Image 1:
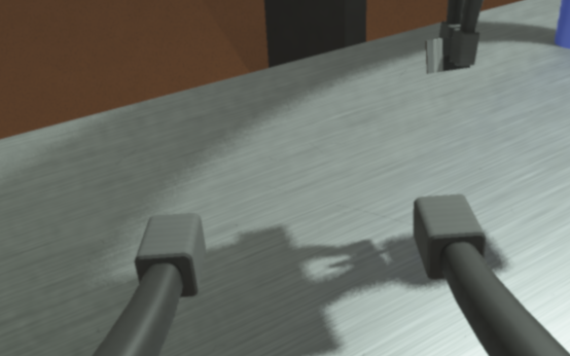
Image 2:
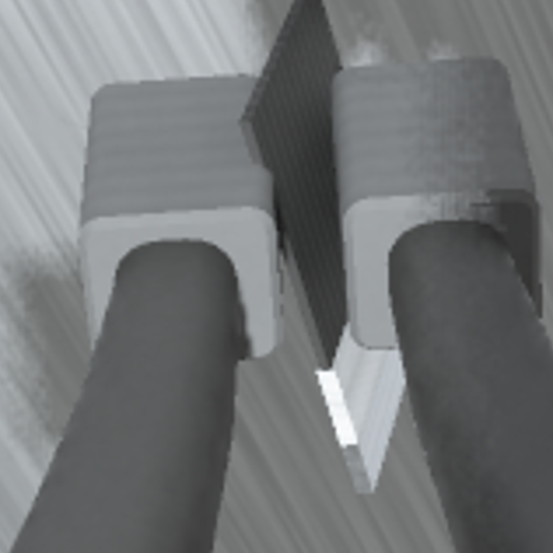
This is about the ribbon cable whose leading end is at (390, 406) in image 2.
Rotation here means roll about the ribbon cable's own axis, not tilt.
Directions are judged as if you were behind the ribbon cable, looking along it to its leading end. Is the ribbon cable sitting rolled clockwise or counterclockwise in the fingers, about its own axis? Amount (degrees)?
Clockwise, 15°
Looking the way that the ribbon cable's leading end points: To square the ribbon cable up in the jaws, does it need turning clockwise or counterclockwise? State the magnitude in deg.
Counterclockwise, 15°
